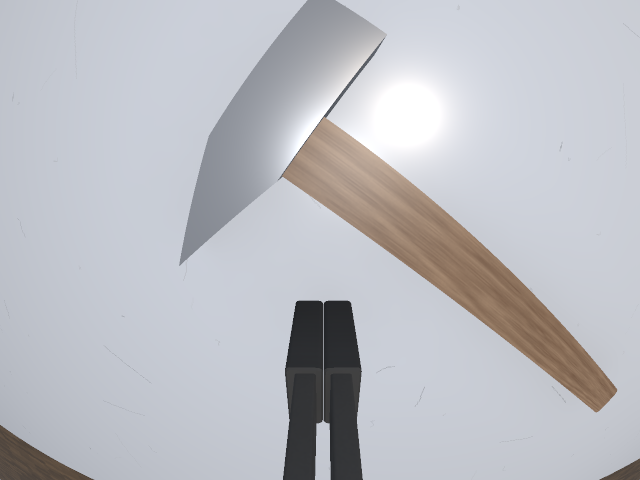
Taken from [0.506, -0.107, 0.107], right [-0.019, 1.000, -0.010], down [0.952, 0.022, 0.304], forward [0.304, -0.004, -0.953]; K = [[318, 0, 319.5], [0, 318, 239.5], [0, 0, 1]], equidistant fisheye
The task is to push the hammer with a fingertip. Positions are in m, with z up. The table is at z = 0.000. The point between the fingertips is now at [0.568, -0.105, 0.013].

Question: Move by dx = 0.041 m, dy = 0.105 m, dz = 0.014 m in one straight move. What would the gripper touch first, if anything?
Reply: Nothing

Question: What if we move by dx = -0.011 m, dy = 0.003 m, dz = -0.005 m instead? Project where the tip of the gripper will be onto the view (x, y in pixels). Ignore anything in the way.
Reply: [334, 294]
